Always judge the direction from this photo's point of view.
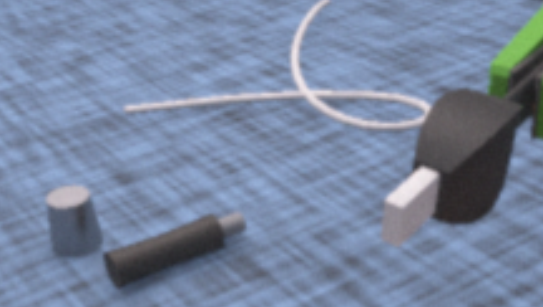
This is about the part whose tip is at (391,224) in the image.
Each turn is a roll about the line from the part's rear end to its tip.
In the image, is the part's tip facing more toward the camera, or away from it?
Toward
